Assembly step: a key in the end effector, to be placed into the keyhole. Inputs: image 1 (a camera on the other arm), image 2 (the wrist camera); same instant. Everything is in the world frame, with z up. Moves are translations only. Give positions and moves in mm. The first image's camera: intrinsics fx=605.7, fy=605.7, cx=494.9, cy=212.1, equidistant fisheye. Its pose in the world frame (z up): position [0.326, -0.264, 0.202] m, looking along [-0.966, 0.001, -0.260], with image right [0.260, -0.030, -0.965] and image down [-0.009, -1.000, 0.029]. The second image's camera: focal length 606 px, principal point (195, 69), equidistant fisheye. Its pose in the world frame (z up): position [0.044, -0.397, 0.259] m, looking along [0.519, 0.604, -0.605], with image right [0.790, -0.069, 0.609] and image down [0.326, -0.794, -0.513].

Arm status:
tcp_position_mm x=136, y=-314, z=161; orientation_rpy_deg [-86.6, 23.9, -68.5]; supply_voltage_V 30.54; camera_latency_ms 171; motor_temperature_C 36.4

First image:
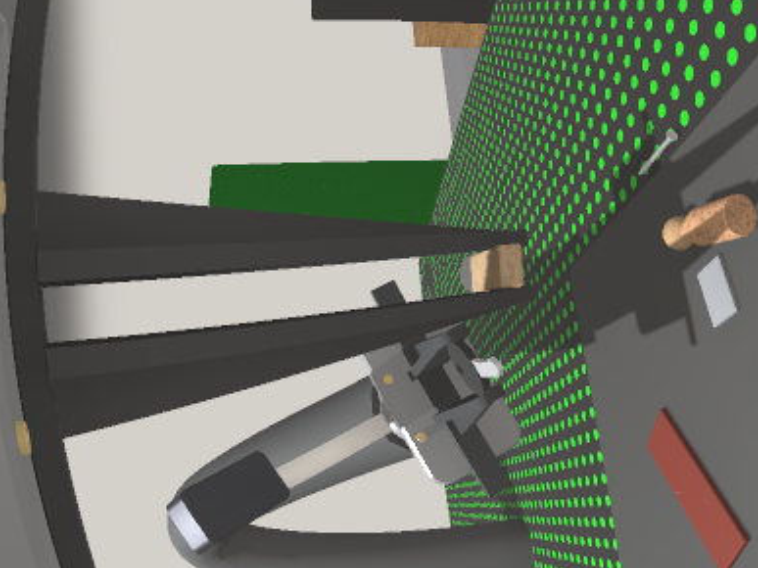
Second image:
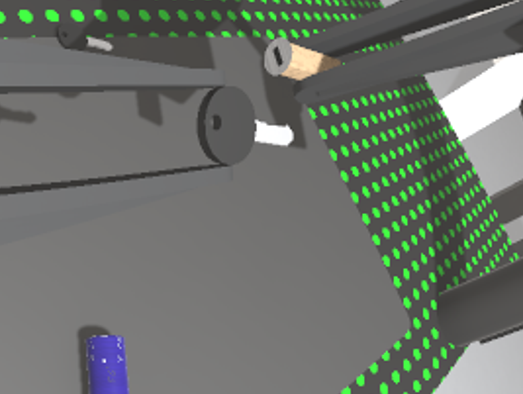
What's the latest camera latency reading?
171 ms
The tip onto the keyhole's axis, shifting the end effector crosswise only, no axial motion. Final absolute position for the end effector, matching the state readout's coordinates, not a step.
x=132, y=-288, z=165
